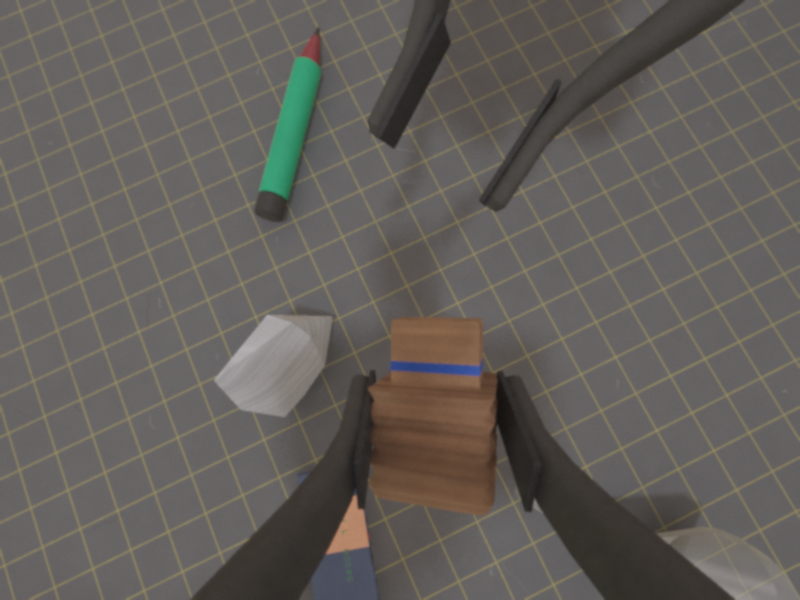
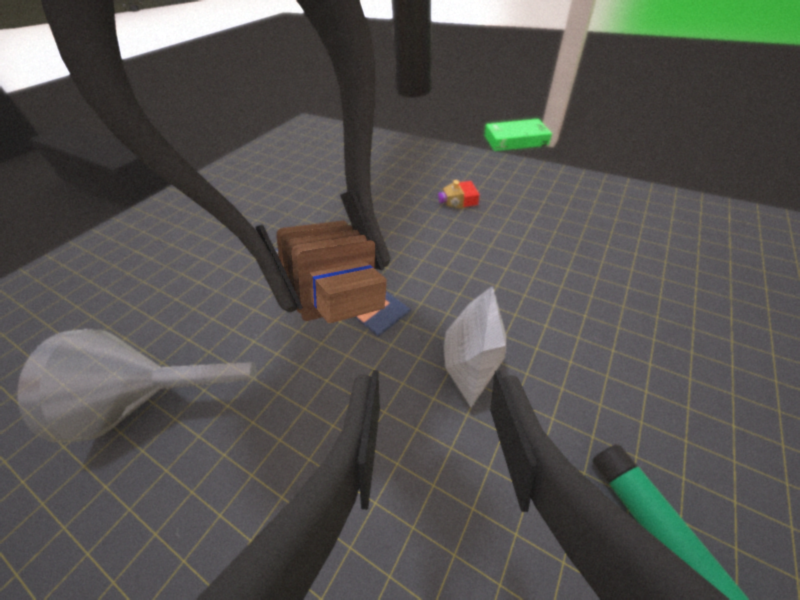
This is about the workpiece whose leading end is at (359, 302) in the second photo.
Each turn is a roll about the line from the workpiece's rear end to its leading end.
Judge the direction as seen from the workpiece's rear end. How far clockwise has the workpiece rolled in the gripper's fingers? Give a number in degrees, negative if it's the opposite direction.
-15
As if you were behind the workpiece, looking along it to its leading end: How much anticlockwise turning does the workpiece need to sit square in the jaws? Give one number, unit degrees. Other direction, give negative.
-15
